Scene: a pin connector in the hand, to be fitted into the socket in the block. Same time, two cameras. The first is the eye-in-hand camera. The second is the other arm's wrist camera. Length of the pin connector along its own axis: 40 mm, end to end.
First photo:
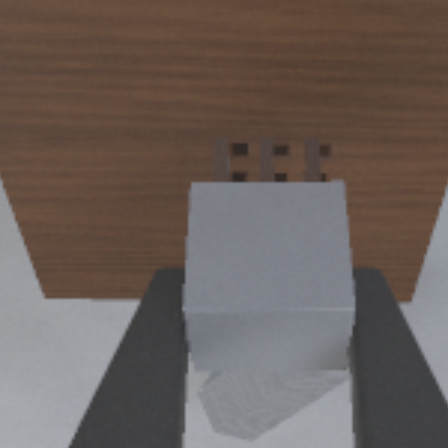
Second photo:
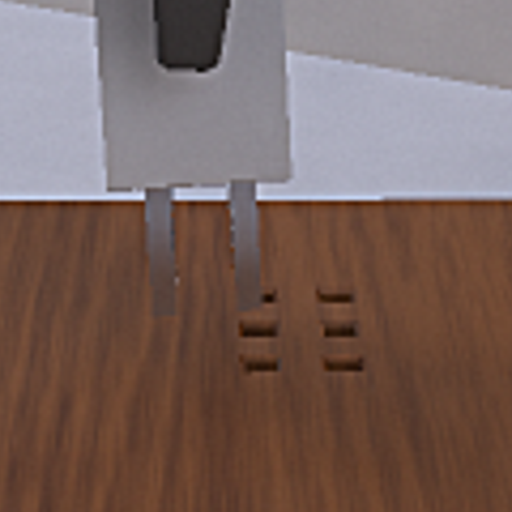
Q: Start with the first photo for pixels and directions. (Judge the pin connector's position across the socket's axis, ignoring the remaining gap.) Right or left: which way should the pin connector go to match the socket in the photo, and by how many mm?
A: Right, 2 mm
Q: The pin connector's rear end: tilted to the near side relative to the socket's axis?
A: yes
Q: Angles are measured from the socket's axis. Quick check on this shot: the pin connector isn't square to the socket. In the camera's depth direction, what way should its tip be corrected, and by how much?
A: Toward the camera, 4°
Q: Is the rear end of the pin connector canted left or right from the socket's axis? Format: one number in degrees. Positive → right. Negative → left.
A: 0
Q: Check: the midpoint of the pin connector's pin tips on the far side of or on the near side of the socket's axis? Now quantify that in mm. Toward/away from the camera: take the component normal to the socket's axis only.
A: near side, 10 mm
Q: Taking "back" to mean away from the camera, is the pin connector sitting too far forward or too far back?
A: too far forward
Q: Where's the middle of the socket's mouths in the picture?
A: (280, 166)
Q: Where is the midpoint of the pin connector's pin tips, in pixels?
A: (266, 159)
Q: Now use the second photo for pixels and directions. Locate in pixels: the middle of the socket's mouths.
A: (299, 328)
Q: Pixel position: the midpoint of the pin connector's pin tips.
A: (205, 275)
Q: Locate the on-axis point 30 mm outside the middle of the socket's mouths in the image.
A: (304, 43)
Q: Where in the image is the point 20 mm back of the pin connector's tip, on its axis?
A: (193, 81)
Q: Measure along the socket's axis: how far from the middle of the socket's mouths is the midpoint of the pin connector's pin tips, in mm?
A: 7 mm
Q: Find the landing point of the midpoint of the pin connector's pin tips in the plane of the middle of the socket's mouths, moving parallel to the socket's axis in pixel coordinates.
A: (204, 340)
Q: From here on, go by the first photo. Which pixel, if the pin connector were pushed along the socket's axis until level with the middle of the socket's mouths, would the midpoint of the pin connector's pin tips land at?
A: (266, 131)
